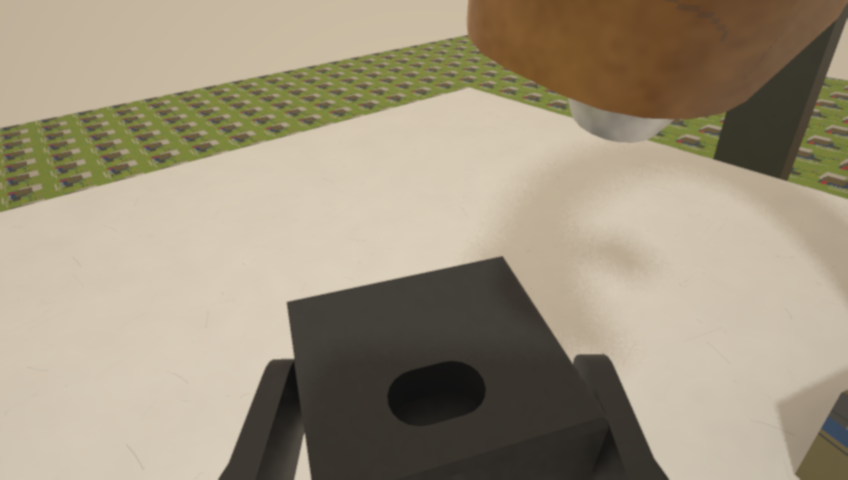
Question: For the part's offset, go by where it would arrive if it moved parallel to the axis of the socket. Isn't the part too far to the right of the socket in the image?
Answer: Yes
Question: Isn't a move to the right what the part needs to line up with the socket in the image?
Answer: No
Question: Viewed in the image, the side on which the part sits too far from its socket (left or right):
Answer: Right
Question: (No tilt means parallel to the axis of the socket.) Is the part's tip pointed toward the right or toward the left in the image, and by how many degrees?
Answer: Toward the left, 3.4°
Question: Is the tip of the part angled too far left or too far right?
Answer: Too far left
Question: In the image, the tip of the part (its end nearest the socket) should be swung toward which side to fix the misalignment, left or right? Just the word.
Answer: right
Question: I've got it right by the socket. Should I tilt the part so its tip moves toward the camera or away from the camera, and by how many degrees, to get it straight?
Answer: Tip toward the camera, 6.6°
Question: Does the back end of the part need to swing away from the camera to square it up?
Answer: Yes
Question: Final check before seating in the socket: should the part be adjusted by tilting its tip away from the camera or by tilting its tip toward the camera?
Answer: It should be adjusted by tilting its tip 6.6° toward the camera.
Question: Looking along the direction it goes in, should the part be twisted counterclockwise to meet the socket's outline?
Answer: No.
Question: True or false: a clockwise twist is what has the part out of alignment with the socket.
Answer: False
